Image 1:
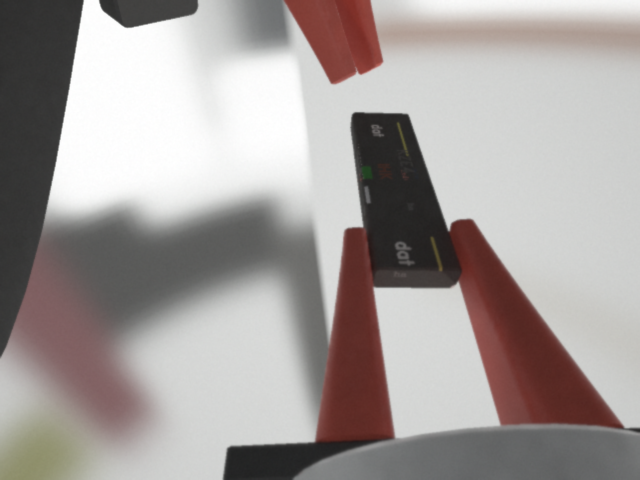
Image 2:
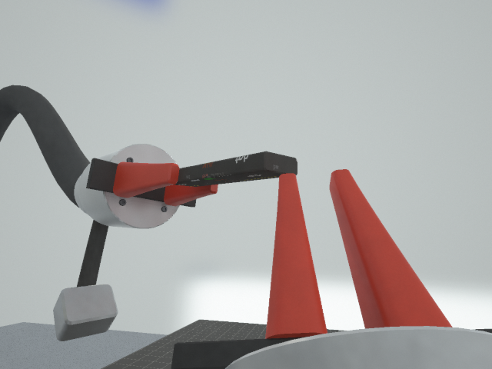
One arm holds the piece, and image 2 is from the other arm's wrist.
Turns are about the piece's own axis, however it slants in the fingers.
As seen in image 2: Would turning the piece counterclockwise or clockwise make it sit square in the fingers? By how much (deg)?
7.2° clockwise
